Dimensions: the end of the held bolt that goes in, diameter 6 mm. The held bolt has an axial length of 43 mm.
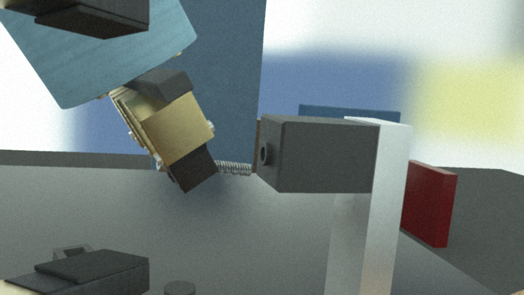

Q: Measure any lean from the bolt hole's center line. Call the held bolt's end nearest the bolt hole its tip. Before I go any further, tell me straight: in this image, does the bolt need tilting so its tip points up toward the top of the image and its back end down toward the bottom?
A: Yes

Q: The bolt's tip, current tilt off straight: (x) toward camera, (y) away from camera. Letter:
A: y

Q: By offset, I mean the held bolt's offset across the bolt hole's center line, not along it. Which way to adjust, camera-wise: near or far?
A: Near.

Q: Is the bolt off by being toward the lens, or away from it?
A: Away from the lens, 2.8 mm.

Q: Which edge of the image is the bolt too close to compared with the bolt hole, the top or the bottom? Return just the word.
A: bottom
